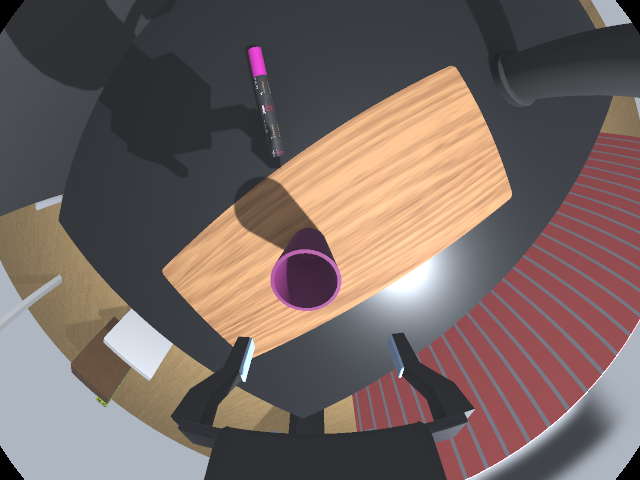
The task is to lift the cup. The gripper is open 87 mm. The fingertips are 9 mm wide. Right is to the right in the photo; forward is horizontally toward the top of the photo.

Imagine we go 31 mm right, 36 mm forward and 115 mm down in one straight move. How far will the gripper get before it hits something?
About 83 mm
